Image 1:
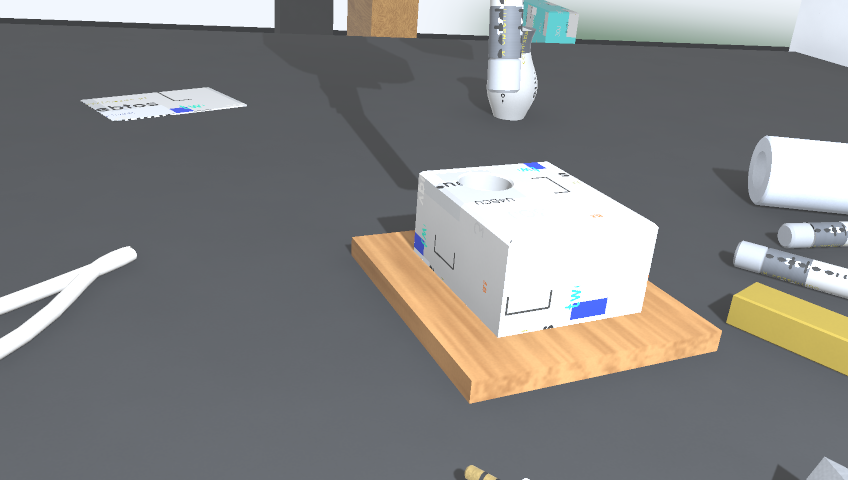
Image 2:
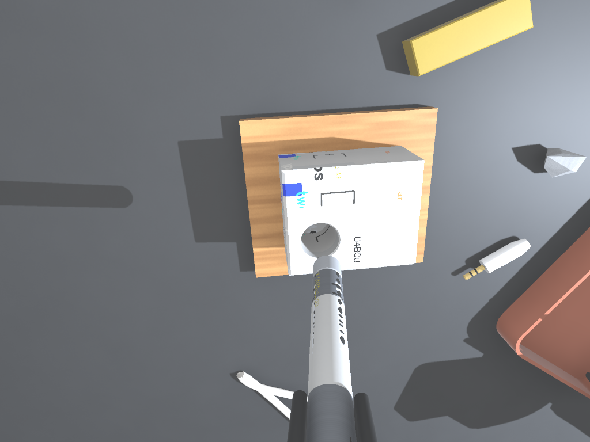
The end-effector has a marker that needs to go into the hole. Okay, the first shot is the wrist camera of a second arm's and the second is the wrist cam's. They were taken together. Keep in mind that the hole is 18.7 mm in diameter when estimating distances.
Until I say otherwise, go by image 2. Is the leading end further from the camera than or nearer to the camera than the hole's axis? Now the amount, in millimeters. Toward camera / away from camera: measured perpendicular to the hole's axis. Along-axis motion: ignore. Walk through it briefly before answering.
Image 2: leading end at (326, 266), hole at (320, 241)
Image 1: leading end at (503, 91), hole at (485, 181)
Let g be the gap along the axis, d the offset away from image 2's camera, and s the offset to the right in image 2
s ≈ -0.6 mm
In image 2 it looks 10.4 mm out along the axis: 0.46 g + 0.89 d = 10.4
In image 1 it looks 30.6 mm out along the axis: 0.95 g - 0.23 d - 0.23 s = 30.6
Solving: g = 31.0 mm, d = -4.3 mm
Answer: nearer, 4.3 mm
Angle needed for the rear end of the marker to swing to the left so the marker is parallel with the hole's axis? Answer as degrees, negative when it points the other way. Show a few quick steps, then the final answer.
Leading end at (326, 266)
50 mm back along its center line: (329, 355)
If it were straight, that would be at (356, 355)
The difference has a component of 26.0 px to the left
At about 3.56 px/mm, that's 26.0 / 3.56 = 7.3 mm
Its rear end leans asin(7.3 / 50) = 8° that way, so its leading end points to the right
Answer: -8
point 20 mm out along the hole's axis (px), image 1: (491, 125)
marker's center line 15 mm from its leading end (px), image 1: (505, 46)
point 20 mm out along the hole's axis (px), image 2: (326, 261)
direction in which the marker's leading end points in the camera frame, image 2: [0.06, -0.39, 0.92]
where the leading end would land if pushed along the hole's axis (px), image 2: (316, 233)
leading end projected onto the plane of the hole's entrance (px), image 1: (493, 178)
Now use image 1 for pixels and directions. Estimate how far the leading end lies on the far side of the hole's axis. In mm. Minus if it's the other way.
3.6
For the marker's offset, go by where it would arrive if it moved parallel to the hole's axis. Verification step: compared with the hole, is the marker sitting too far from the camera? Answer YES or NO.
YES
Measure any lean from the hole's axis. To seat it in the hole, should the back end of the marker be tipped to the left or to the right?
right
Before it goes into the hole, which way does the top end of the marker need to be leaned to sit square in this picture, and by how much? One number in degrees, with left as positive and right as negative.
-4°
